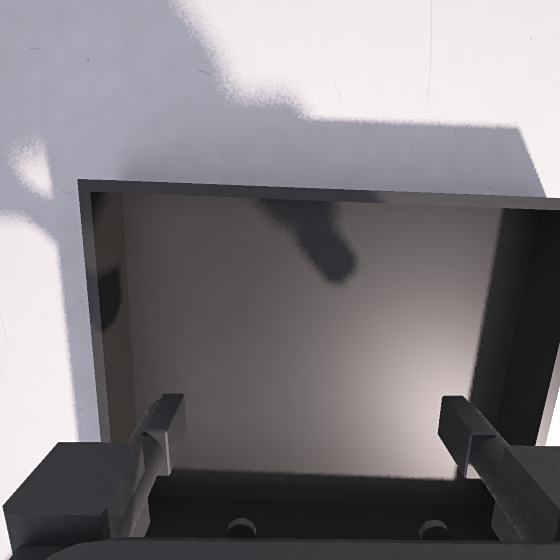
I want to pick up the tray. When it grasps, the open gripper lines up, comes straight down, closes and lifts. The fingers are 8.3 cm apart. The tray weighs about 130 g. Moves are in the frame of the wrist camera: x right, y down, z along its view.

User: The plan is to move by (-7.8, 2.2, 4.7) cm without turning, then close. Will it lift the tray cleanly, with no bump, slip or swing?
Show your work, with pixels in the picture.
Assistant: Open fingertips: (40, 424) and (223, 426)
Their height above the table: 1.0 cm
Way in: clear.
The fingers overlap it by 1.9 cm from their tips.
Width at the pads: 0.3 cm
Once gripped, the pads press on it head-on.
Weight: about 130 g
Center of mass: (320, 371), 9.2 cm horizontally from the middle of where it's gripped
The pads can hold that.
Answer: Yes.

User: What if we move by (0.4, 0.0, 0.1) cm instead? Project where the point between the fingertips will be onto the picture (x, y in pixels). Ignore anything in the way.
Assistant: (324, 412)

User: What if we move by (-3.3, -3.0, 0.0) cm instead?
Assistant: (211, 323)

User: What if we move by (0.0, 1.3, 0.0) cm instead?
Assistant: (312, 453)

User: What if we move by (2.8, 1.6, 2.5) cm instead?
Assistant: (378, 430)
